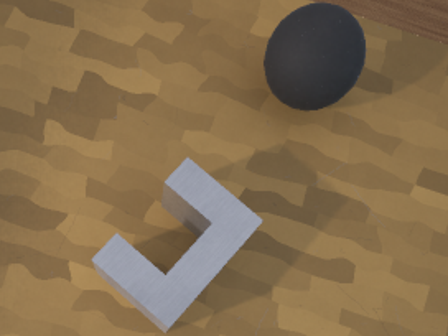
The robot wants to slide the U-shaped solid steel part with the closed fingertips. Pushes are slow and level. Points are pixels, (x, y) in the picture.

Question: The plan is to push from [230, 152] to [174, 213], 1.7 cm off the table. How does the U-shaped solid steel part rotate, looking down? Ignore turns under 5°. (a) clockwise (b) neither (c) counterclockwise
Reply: c
